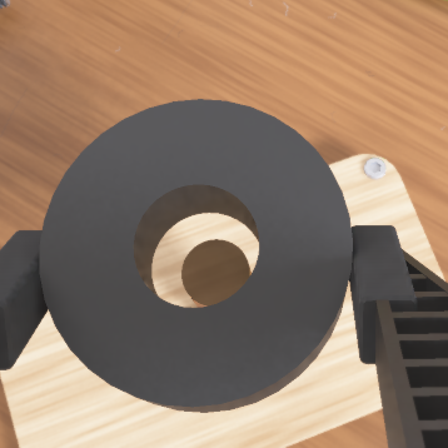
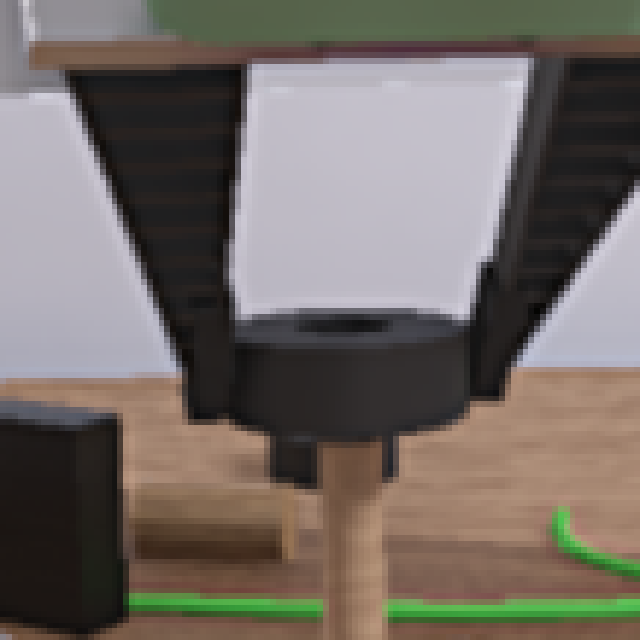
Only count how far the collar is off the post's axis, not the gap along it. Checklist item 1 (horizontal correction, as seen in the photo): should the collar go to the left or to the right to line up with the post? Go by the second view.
Right

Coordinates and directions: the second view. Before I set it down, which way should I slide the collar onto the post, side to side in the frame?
Right

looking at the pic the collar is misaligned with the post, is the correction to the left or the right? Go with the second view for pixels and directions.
to the right
